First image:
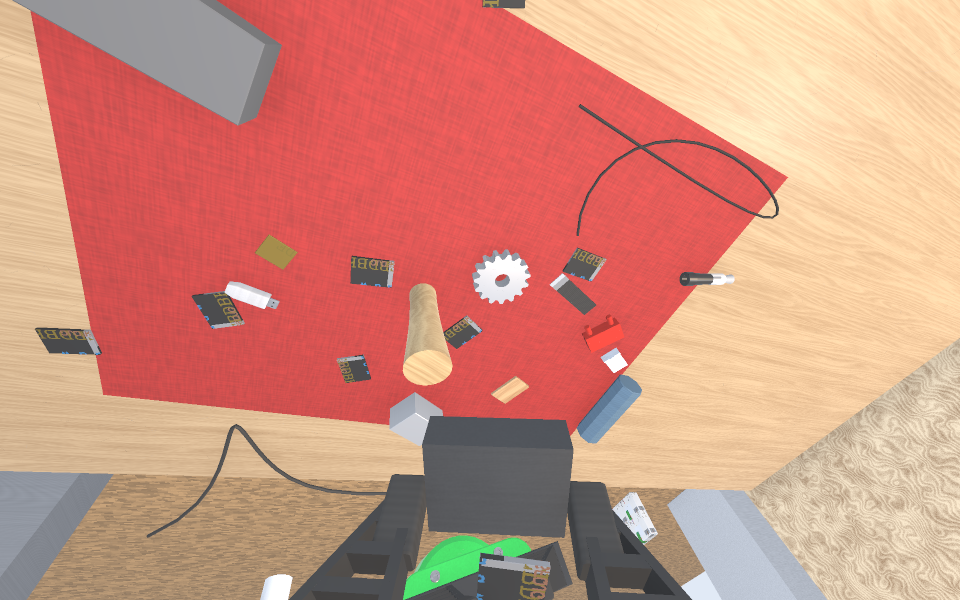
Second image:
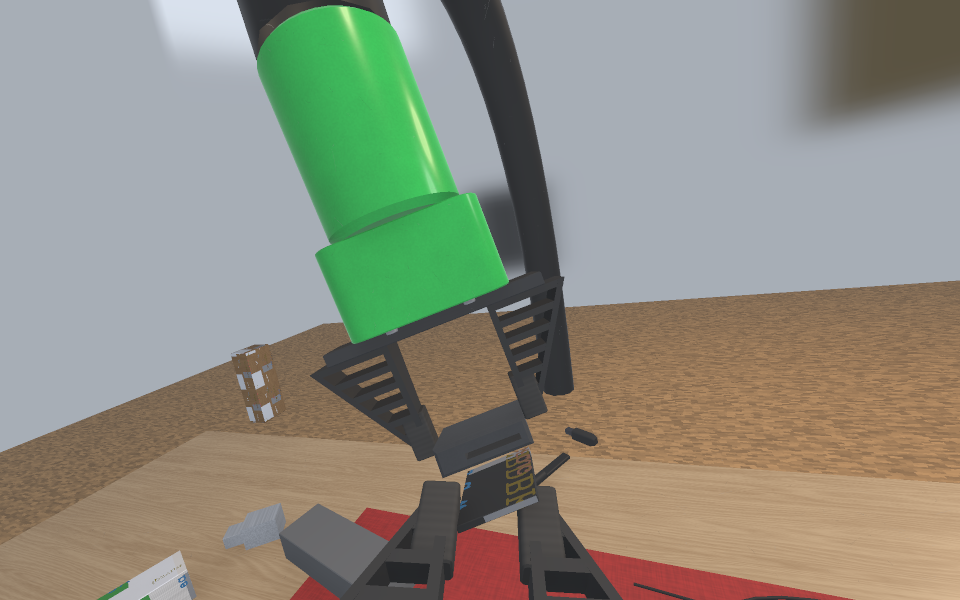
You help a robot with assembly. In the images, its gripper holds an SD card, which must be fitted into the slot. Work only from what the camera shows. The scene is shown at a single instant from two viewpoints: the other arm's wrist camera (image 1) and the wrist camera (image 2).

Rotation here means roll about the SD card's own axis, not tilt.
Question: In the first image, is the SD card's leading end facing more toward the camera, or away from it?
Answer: toward
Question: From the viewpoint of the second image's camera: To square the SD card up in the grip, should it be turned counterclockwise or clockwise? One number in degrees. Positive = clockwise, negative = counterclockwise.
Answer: +25.3
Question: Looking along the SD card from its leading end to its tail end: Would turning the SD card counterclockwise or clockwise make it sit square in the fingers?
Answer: counterclockwise
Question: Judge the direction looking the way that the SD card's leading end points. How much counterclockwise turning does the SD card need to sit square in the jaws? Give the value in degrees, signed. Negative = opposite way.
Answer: -25.3
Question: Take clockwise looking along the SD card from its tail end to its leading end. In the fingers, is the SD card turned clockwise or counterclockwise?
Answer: counterclockwise
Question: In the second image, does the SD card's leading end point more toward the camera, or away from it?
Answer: away
